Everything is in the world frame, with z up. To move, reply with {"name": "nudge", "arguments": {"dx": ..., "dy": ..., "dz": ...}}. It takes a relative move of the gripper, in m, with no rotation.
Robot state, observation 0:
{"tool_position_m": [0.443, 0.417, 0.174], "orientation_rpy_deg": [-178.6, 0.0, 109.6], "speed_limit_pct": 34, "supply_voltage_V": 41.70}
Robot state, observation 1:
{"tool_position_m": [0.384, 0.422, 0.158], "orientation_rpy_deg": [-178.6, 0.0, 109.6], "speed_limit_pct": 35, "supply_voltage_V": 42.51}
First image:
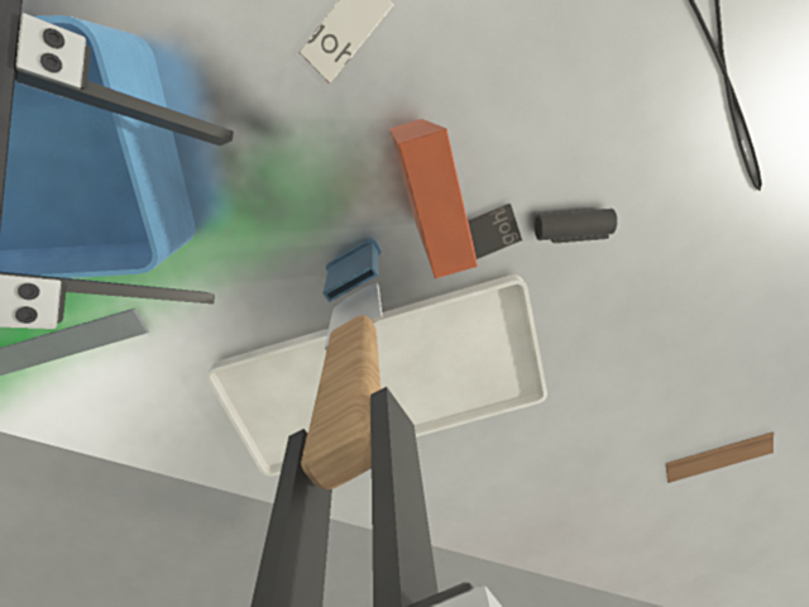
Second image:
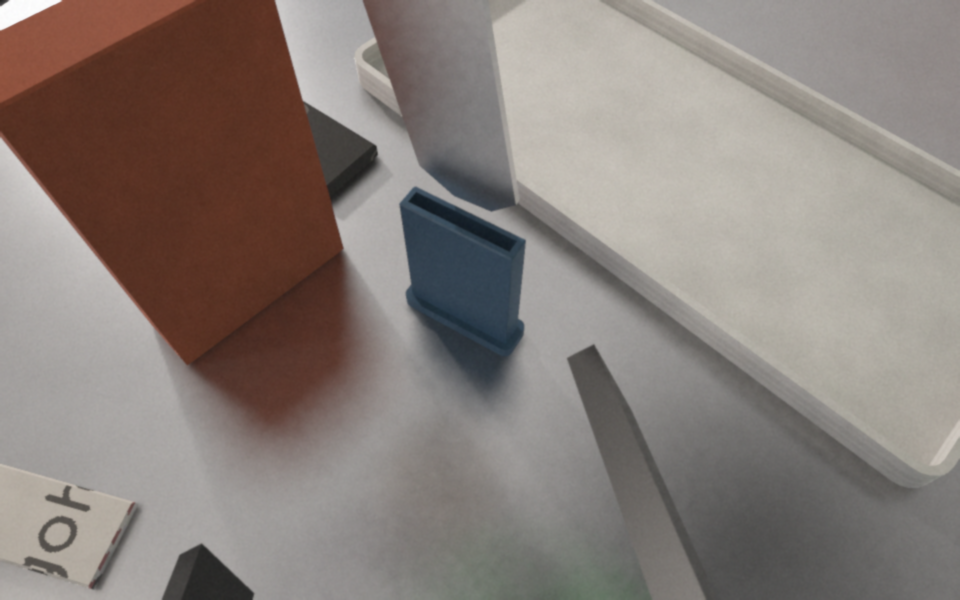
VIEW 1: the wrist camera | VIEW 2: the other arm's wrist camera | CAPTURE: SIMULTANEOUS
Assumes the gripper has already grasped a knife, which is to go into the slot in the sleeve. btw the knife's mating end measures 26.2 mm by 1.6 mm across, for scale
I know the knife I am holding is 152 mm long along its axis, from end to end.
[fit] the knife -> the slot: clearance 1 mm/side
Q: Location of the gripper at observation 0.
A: [0.443, 0.417, 0.174]
